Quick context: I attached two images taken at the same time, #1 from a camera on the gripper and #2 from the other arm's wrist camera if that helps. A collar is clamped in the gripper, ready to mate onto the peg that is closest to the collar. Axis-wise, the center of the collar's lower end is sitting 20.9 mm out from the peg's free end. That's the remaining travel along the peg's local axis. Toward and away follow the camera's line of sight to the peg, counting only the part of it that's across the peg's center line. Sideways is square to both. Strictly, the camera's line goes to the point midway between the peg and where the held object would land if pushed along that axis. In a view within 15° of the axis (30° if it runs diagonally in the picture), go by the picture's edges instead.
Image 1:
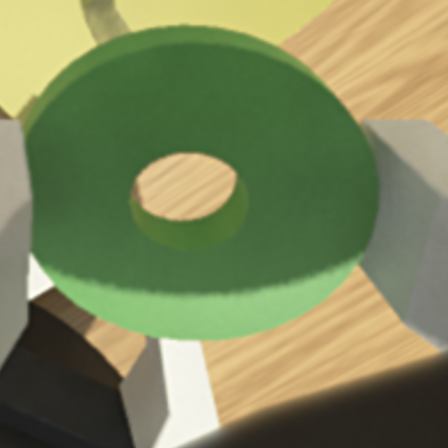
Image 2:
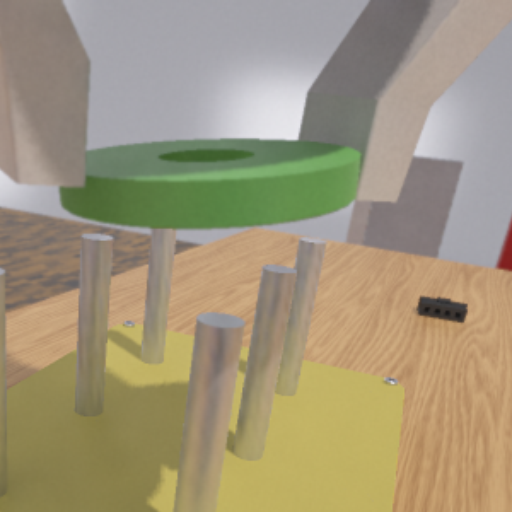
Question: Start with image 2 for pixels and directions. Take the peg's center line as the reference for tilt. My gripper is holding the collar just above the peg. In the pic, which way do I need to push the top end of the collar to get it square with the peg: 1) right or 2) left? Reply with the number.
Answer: 1
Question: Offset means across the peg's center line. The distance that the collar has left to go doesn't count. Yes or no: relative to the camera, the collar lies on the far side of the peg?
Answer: Yes
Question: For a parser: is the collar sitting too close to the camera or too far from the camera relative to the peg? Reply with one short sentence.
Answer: It is too far from the camera.
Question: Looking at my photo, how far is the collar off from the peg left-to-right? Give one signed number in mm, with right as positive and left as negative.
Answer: -5.3 mm
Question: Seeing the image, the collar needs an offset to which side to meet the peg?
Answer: The right
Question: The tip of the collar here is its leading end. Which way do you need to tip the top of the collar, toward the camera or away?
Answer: away
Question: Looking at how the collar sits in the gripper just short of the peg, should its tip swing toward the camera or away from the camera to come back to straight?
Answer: Its tip should swing 4.2° toward the camera.
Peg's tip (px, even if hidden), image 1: (161, 121)
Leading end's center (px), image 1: (179, 175)
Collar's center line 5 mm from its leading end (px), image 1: (186, 196)
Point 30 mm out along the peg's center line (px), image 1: (229, 239)
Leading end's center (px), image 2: (206, 195)
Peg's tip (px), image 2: (220, 319)
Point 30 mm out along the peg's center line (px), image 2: (245, 140)
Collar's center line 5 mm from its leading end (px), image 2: (206, 164)
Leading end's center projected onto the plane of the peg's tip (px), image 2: (192, 314)
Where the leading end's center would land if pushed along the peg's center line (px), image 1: (141, 104)
